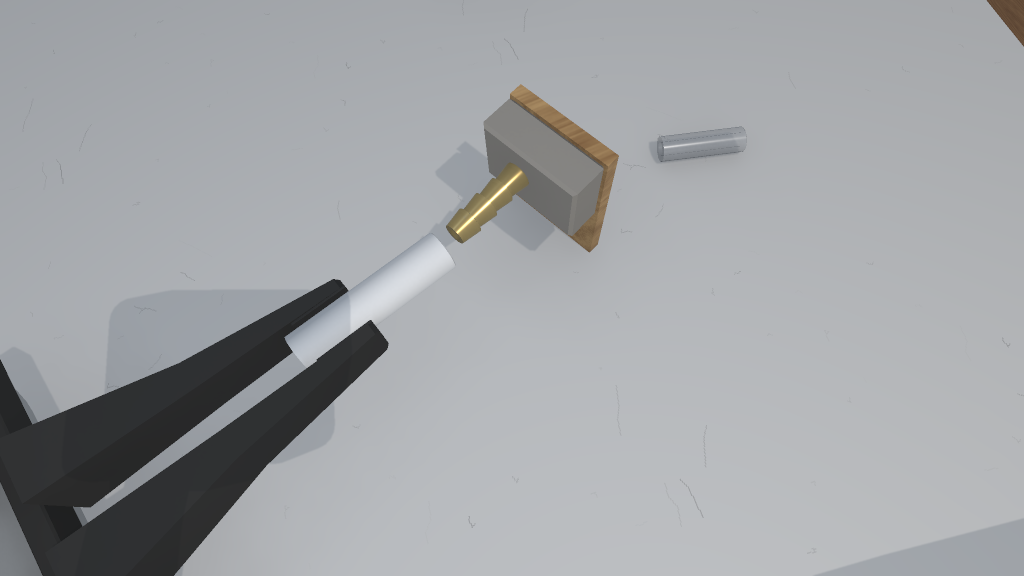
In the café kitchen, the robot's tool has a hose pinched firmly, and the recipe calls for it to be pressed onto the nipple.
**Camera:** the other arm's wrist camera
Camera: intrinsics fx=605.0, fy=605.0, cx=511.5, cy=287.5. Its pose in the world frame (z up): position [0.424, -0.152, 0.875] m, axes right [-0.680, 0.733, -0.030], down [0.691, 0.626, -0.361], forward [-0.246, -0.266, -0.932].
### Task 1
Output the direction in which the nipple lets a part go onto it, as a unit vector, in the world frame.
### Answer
[-1.00, 0.00, 0.00]
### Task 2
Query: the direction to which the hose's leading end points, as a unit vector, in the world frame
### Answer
[-0.99, 0.14, 0.00]
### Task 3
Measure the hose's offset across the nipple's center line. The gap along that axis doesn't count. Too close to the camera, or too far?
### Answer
Too far.
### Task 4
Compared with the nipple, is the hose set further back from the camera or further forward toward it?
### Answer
Further back
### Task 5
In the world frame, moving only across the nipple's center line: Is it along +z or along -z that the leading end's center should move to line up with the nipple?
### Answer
+z
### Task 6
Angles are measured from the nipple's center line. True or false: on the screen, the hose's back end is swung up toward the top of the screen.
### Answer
True
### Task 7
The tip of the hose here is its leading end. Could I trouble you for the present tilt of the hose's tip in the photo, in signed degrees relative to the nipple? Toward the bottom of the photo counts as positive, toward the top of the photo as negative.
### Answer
+7°
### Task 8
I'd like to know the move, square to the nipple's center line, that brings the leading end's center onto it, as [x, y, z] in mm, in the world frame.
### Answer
[0.0, 0.1, 2.1]
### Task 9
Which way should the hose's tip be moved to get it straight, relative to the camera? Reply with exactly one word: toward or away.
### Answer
away
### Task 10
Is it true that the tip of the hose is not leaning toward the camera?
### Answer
No
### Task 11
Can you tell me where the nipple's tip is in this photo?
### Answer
(454, 234)
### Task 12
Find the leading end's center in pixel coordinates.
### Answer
(443, 249)
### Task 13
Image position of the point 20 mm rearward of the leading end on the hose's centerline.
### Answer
(381, 294)
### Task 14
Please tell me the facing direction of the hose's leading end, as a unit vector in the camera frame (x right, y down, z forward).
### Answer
[0.77, -0.60, 0.21]
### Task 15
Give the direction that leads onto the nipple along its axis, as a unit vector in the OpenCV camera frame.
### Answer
[0.68, -0.69, 0.25]
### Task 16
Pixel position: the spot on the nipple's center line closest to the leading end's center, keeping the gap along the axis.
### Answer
(442, 246)
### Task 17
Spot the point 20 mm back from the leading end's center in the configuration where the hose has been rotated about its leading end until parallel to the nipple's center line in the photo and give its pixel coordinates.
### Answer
(388, 302)
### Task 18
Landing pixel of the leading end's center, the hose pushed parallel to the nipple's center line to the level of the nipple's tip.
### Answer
(455, 238)
